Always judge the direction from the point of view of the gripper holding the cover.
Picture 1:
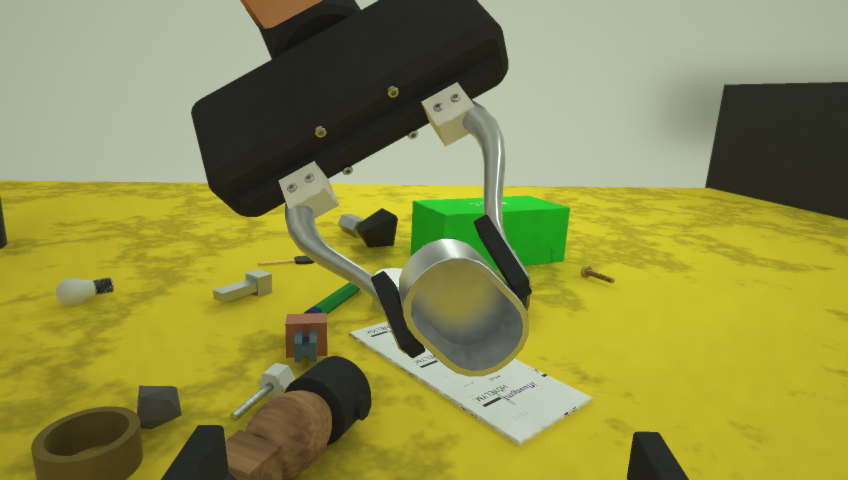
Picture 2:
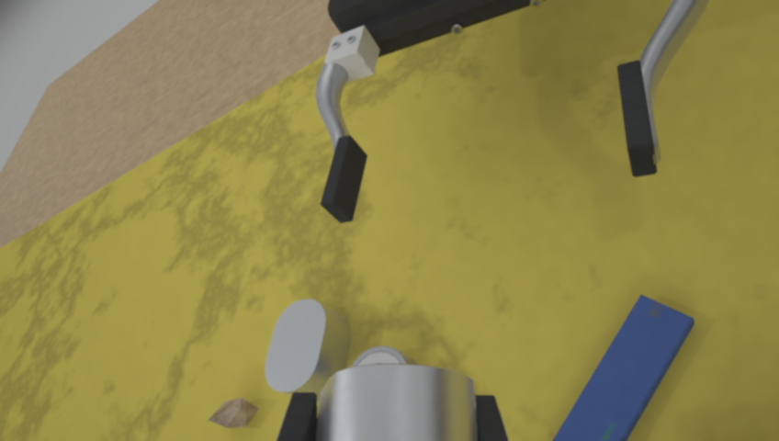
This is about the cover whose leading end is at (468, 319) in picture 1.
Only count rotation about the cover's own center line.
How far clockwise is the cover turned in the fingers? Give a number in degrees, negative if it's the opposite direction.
15
